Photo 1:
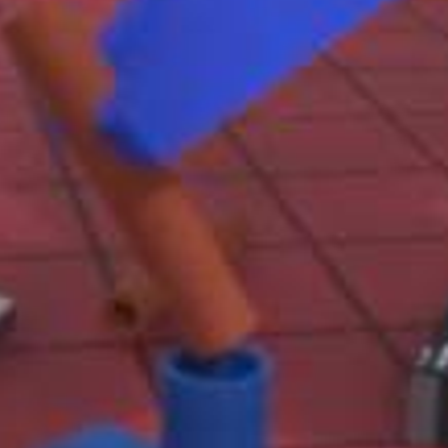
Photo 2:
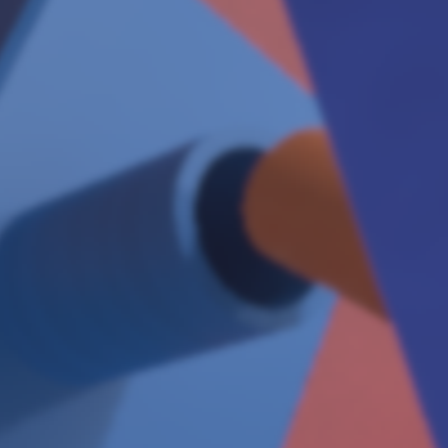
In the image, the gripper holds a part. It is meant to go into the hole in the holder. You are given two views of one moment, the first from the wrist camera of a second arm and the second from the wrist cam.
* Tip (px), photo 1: [227, 336]
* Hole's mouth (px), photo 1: [216, 363]
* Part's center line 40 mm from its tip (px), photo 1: [51, 43]
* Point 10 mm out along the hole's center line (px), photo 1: [218, 284]
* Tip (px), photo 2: [304, 195]
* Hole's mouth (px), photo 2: [262, 227]
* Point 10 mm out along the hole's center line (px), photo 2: [371, 189]
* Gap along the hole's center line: 0.0037 m
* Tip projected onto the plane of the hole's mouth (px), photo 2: [265, 209]
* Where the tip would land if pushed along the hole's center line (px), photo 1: [226, 365]
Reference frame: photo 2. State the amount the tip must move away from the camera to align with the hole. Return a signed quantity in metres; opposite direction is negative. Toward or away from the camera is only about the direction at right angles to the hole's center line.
-0.0008
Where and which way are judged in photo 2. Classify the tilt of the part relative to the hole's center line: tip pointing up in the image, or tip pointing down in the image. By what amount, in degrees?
Up, 29°
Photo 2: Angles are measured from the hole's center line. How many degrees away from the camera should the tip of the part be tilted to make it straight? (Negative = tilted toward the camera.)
-13°
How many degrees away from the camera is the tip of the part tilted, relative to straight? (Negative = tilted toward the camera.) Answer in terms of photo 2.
13°
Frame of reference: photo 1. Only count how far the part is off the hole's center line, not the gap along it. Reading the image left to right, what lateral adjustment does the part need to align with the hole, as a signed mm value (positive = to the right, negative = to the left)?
-1.2 mm
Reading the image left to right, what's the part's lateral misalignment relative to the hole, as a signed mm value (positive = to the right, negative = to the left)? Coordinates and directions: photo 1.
+1.2 mm
